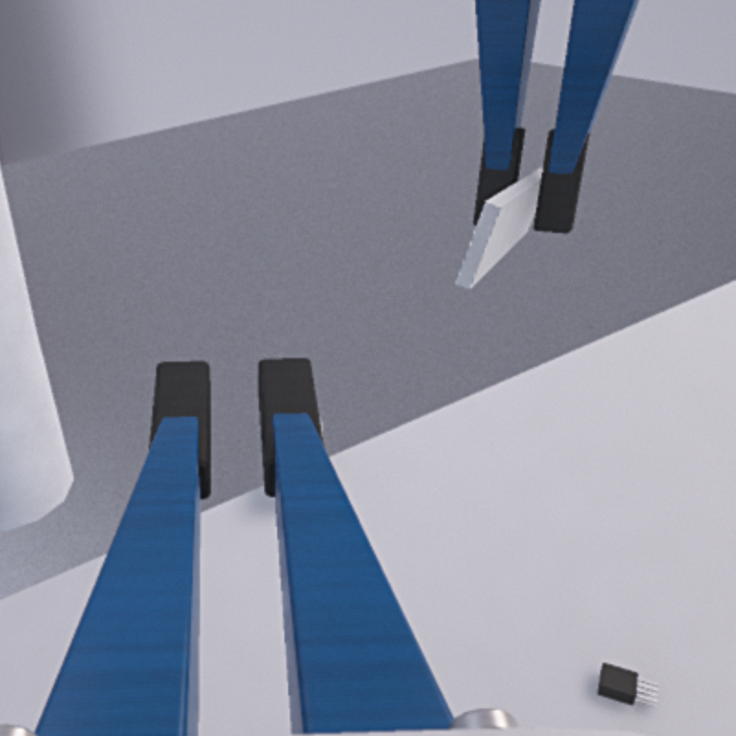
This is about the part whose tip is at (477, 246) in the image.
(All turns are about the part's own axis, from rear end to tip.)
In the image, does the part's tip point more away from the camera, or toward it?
toward
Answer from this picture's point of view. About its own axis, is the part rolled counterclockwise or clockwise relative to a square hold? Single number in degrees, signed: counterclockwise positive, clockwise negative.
-13.1
